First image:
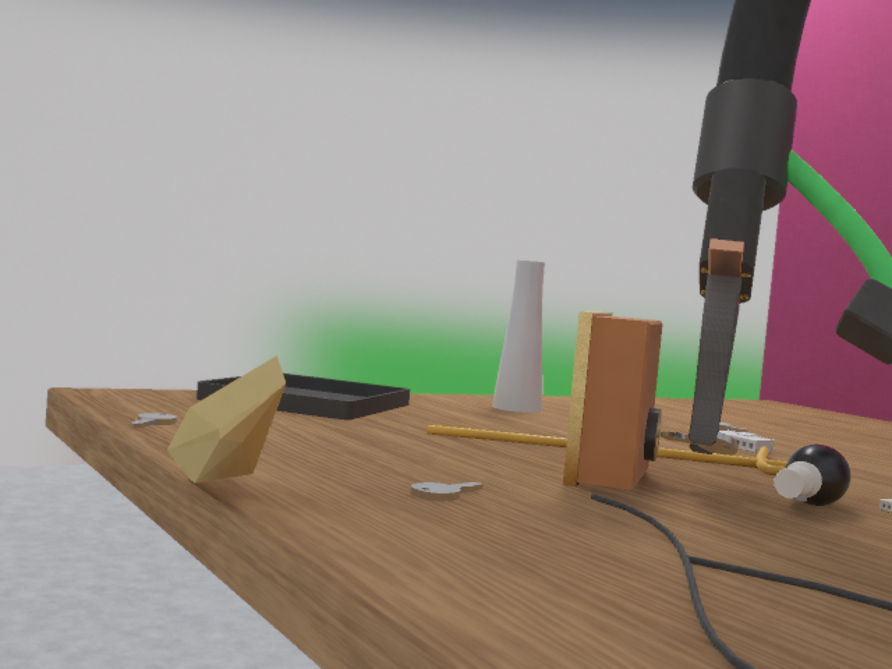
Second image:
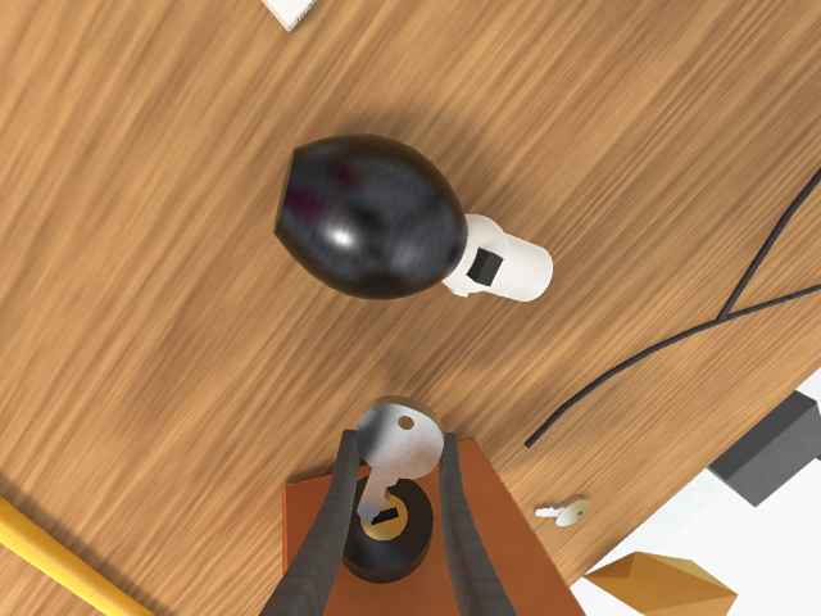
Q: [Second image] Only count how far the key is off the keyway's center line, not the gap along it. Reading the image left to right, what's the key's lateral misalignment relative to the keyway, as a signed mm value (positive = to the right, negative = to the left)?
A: -4.6 mm

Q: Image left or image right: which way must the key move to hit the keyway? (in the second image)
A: Image right

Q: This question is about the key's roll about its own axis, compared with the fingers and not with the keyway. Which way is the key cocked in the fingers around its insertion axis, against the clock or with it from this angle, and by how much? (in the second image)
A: With the clock, 10°

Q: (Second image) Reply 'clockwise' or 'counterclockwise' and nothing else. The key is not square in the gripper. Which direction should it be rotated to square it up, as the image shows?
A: counterclockwise

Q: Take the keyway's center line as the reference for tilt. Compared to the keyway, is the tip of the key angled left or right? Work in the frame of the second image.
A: Left.

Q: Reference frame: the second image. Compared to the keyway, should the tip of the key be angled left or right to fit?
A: Right.

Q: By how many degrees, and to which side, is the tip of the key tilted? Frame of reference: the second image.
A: 16° to the left

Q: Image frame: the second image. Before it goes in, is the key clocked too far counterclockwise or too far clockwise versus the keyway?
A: clockwise

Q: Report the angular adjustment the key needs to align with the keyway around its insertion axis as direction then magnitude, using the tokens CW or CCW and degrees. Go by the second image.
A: CCW 30

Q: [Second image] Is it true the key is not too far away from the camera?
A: Yes

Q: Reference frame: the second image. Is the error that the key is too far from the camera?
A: No

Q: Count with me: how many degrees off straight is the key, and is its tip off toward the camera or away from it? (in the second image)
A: 3 degrees, toward the camera.

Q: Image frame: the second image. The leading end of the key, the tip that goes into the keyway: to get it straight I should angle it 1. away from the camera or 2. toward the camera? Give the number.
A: 1
